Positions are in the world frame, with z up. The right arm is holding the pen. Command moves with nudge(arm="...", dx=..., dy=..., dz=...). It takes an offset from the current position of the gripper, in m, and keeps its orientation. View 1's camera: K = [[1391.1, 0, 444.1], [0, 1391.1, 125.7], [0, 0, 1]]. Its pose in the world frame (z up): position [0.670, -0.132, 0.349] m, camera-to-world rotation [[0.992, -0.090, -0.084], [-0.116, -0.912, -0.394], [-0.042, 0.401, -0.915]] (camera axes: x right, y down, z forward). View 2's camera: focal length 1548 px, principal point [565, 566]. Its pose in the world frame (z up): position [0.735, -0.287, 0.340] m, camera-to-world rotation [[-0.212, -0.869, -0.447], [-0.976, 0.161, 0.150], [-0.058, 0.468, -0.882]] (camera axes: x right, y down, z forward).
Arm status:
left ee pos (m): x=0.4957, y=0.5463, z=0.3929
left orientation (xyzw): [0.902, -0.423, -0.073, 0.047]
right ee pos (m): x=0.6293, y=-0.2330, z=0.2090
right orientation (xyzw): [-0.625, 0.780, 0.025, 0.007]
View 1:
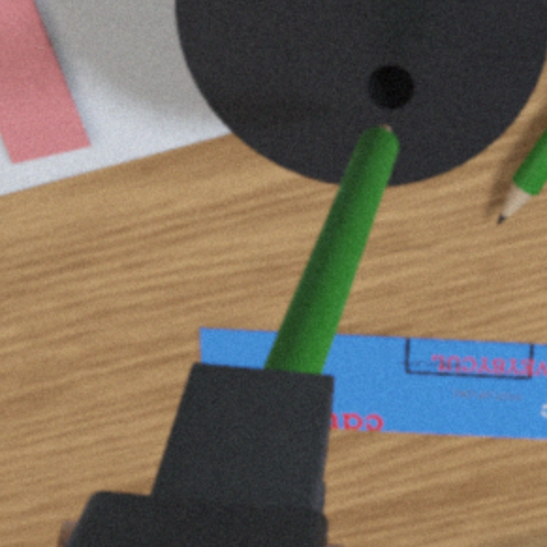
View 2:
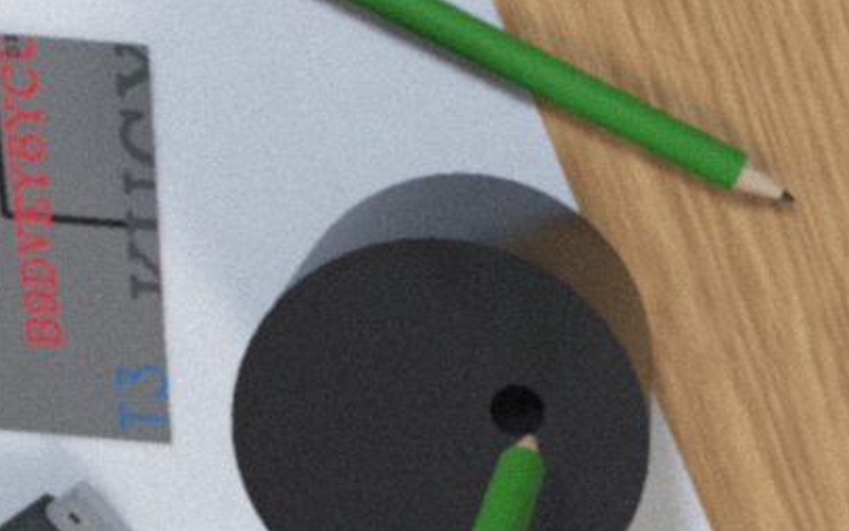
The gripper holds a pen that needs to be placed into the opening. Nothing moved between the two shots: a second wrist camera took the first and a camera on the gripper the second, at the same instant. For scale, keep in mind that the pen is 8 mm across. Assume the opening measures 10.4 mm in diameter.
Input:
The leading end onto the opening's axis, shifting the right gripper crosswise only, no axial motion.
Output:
nudge(arm="right", dx=0.0005, dy=0.0037, dz=0.0000)
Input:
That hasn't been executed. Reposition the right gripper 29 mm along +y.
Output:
nudge(arm="right", dx=0.0000, dy=0.0290, dz=0.0000)
